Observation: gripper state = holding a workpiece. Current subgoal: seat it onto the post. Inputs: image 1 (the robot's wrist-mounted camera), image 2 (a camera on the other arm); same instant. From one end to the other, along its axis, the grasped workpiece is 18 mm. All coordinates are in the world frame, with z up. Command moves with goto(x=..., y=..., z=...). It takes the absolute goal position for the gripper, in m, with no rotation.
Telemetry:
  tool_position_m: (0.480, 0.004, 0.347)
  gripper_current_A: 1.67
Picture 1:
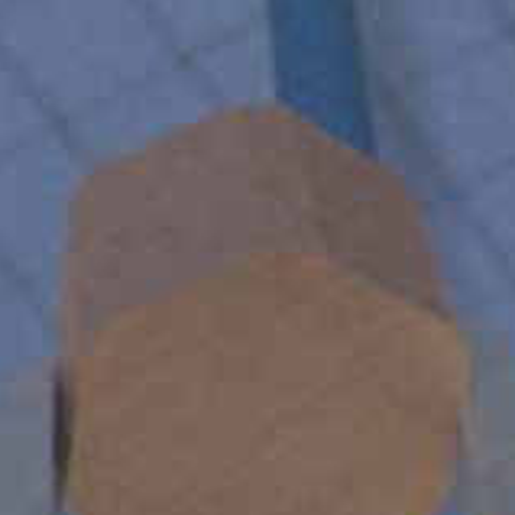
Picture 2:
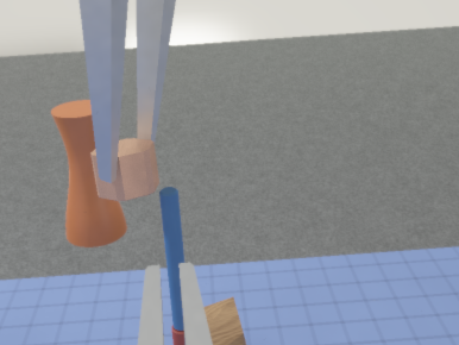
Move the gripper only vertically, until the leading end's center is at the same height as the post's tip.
goto(x=0.480, y=0.004, z=0.345)
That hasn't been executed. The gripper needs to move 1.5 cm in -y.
goto(x=0.480, y=-0.011, z=0.347)
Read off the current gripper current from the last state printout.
1.67 A
